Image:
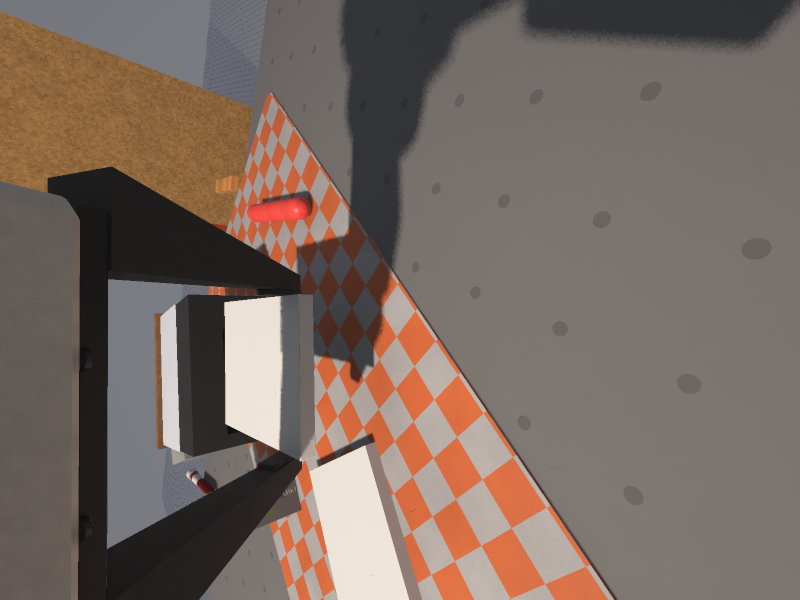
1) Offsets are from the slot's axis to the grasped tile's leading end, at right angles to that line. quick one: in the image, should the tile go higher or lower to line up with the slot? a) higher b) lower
b

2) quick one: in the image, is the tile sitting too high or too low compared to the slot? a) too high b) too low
a

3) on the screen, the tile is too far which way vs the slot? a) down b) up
b

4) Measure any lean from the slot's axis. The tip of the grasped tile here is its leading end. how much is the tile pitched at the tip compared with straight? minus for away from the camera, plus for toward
+3°

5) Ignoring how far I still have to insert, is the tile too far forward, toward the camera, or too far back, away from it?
It's too far forward.

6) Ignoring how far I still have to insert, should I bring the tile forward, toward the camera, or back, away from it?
I should bring it back.

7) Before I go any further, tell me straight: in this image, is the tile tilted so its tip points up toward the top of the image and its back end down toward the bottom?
Yes

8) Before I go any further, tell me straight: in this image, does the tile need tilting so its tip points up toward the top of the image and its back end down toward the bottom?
No
